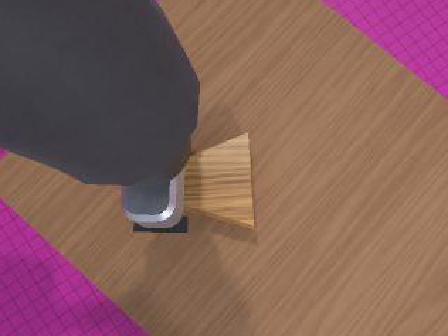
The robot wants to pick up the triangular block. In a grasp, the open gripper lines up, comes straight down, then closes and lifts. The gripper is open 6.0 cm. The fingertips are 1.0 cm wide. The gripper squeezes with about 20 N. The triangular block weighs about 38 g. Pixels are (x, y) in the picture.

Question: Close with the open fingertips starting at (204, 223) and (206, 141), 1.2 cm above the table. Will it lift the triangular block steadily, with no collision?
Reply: Yes
